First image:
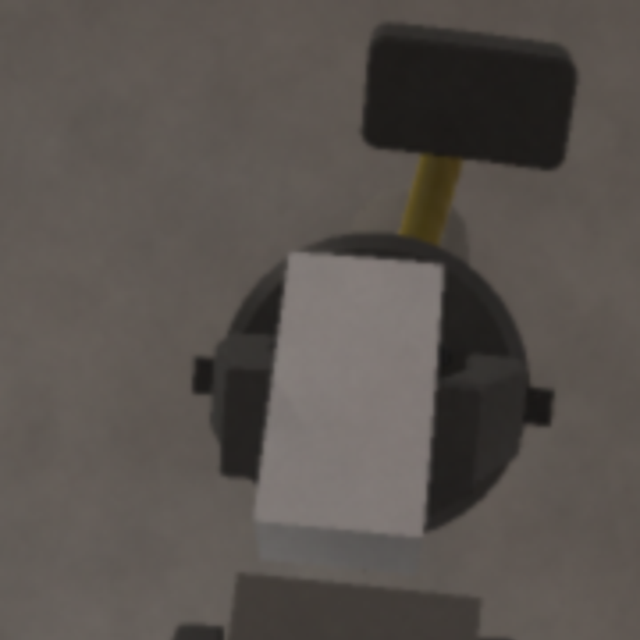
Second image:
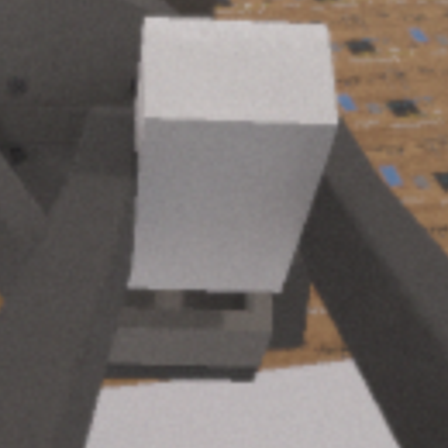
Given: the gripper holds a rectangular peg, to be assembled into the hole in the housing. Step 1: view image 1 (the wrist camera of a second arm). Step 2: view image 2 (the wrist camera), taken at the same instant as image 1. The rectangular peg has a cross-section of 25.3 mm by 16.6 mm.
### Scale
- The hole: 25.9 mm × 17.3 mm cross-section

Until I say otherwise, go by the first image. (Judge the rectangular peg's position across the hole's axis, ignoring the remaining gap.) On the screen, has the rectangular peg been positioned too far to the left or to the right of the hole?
It has been positioned too far to the left.
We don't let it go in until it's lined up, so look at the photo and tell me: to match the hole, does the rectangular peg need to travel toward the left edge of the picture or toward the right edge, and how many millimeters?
Toward the right edge, 4.1 mm
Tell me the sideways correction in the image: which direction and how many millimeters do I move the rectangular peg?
Right, 4.1 mm
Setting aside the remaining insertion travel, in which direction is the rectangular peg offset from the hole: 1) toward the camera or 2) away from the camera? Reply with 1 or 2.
2
